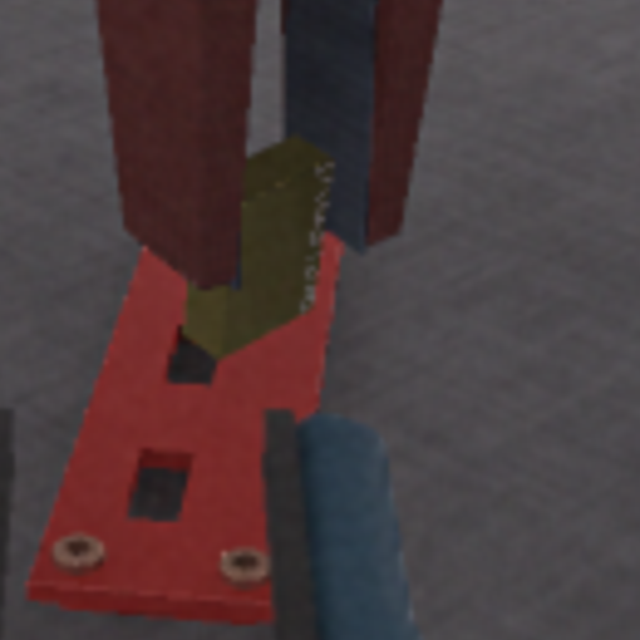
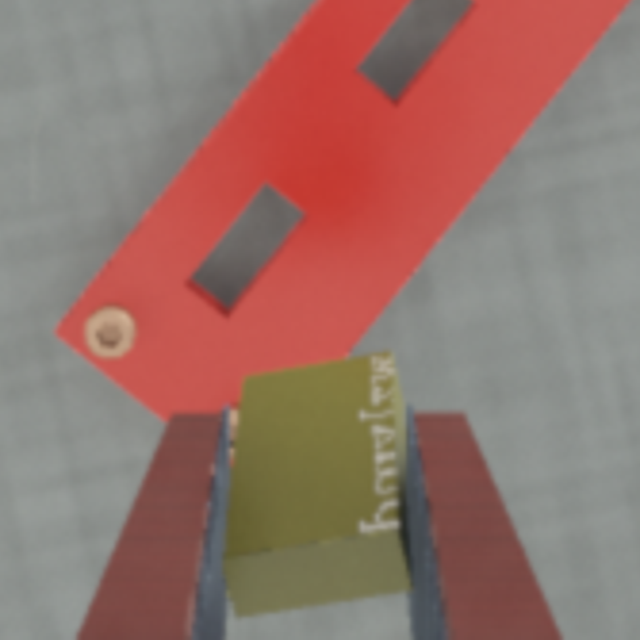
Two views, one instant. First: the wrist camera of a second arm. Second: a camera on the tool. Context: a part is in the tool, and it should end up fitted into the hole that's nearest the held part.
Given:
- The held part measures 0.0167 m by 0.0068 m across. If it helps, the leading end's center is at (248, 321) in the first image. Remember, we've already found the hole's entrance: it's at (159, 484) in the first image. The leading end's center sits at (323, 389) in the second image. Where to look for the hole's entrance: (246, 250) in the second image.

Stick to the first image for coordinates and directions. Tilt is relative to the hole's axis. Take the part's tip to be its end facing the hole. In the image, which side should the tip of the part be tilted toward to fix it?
Right
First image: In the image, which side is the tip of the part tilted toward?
Left
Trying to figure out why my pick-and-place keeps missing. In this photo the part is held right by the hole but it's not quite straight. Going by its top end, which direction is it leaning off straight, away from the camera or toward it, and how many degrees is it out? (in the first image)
Toward the camera, 11°
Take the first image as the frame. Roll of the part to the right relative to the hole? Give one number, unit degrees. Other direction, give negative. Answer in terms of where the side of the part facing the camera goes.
-39
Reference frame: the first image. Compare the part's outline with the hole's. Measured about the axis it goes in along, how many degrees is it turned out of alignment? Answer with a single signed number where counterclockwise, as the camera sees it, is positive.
-39 degrees
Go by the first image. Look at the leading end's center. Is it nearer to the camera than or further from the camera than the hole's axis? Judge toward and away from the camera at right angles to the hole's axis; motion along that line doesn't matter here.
further
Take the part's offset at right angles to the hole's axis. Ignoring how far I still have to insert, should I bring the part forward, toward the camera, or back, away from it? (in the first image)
I should bring it forward.
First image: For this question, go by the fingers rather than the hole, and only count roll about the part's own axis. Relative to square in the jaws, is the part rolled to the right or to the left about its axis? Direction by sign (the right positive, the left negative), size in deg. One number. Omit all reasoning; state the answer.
+13
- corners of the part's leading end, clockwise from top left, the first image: (182, 334), (275, 283), (312, 309), (219, 361)
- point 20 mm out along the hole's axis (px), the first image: (159, 353)
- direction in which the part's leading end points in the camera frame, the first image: [-0.06, 0.81, 0.59]
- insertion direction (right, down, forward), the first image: [0.00, 0.90, 0.43]
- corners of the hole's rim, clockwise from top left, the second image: (265, 181), (309, 216), (227, 319), (183, 284)
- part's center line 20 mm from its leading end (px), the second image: (317, 540)
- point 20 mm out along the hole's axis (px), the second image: (236, 322)
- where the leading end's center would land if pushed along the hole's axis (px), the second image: (322, 290)
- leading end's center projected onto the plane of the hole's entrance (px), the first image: (244, 482)
